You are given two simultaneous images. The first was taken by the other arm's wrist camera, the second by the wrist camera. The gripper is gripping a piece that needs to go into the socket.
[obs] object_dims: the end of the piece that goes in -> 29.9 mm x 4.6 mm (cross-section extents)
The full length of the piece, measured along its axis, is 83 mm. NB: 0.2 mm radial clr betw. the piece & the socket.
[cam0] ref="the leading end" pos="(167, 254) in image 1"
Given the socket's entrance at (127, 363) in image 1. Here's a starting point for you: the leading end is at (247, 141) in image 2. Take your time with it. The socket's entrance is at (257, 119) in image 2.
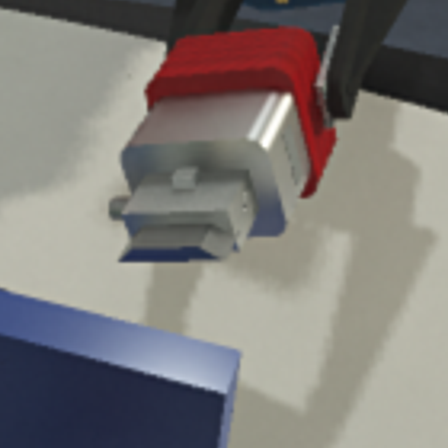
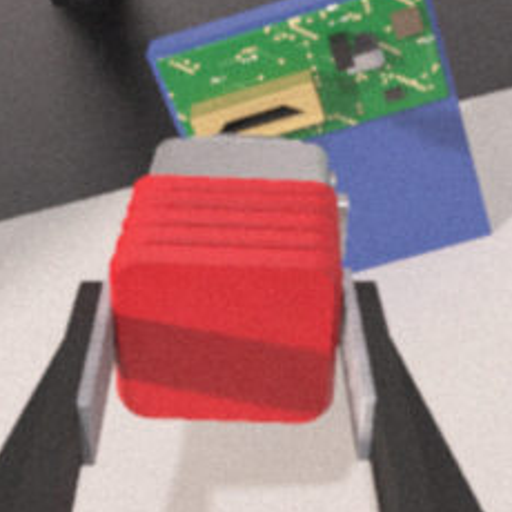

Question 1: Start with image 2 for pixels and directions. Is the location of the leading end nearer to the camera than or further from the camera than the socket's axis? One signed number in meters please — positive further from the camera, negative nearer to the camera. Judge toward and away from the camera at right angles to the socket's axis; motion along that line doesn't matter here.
-0.0081

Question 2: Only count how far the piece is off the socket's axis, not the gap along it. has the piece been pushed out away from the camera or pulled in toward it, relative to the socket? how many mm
pulled in toward the camera, 8.1 mm

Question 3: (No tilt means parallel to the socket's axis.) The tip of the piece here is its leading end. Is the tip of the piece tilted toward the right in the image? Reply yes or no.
yes

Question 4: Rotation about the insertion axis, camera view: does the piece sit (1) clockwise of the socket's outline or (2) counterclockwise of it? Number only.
1

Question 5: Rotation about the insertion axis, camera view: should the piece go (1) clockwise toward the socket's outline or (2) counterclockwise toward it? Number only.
2
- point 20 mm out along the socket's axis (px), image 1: (153, 307)
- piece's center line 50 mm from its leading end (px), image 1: (226, 146)
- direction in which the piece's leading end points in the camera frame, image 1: [-0.41, 0.67, -0.62]
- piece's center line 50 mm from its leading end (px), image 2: (235, 247)
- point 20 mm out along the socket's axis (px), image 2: (257, 150)
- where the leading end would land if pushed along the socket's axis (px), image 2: (249, 95)
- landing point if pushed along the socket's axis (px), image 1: (127, 337)
